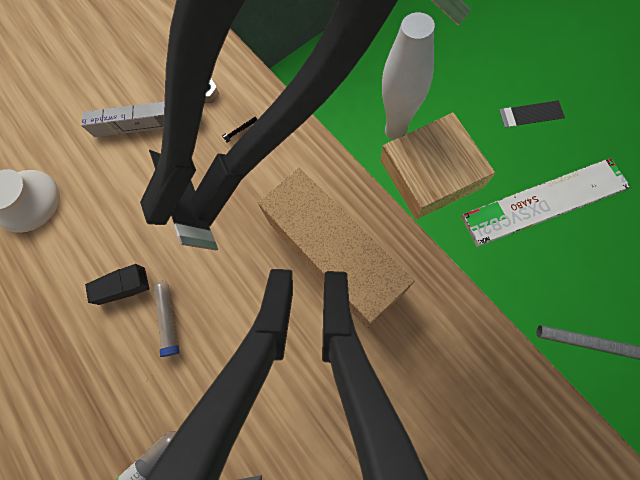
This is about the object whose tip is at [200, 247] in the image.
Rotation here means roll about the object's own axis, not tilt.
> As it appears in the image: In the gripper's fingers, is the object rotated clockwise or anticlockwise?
Clockwise
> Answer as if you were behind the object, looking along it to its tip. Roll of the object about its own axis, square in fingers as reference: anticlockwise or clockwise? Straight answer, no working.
Anticlockwise
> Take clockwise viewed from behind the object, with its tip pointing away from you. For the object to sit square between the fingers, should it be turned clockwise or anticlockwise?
Clockwise
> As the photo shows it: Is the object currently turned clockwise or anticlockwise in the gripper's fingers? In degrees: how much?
Clockwise, 14°
